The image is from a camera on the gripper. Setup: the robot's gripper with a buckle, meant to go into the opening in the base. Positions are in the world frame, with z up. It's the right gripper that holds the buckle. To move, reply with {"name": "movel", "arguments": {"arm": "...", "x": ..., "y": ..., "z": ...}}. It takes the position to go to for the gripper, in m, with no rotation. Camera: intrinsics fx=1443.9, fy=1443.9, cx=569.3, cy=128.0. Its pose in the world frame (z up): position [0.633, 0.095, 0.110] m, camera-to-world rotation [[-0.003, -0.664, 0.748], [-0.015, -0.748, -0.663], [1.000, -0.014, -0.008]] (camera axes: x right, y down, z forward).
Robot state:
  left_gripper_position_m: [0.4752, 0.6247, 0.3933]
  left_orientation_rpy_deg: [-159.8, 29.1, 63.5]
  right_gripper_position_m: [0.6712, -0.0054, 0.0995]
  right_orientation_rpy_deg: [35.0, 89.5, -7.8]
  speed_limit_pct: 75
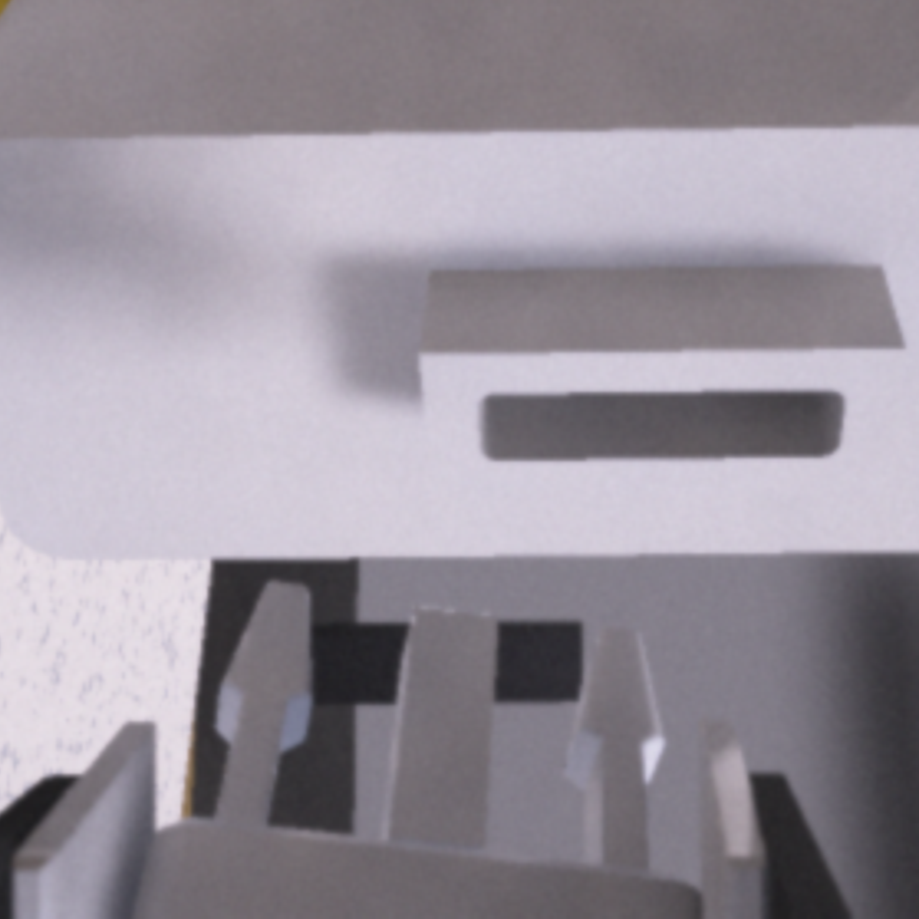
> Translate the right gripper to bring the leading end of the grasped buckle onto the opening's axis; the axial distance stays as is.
{"name": "movel", "arguments": {"arm": "right", "x": 0.6709, "y": -0.0075, "z": 0.1169}}
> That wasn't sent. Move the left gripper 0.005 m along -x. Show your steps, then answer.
Now at [0.4752, 0.6247, 0.3933]
Move by [-0.0050, 0.0000, 0.0000]
x: 0.4752 - 0.0050 = 0.4702
y: 0.6247 + 0.0000 = 0.6247
z: 0.3933 + 0.0000 = 0.3933
=> {"name": "movel", "arguments": {"arm": "left", "x": 0.4702, "y": 0.6247, "z": 0.3933}}
